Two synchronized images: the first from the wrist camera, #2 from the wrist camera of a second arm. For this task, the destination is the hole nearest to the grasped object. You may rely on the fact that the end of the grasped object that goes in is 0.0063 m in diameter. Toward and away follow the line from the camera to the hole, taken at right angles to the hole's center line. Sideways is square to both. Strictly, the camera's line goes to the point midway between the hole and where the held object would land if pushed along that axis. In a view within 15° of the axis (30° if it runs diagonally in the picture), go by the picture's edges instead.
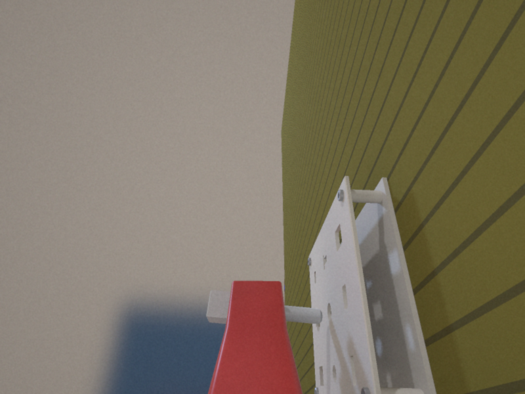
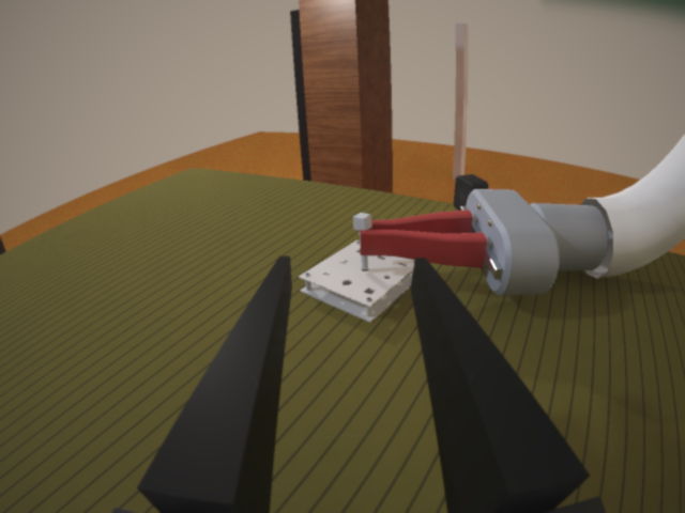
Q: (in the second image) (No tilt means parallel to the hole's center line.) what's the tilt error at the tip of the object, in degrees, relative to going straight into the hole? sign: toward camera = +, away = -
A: +3°
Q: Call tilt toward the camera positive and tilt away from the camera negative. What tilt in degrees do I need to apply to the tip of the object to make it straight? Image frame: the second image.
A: -3°
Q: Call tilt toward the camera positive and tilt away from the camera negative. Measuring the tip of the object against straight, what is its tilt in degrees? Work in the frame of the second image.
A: +3°
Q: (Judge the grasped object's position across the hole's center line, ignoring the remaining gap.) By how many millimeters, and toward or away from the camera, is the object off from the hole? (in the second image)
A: 3 mm toward the camera.
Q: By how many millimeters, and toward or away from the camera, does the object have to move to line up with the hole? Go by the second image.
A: 3 mm away from the camera.
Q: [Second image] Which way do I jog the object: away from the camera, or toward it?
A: away
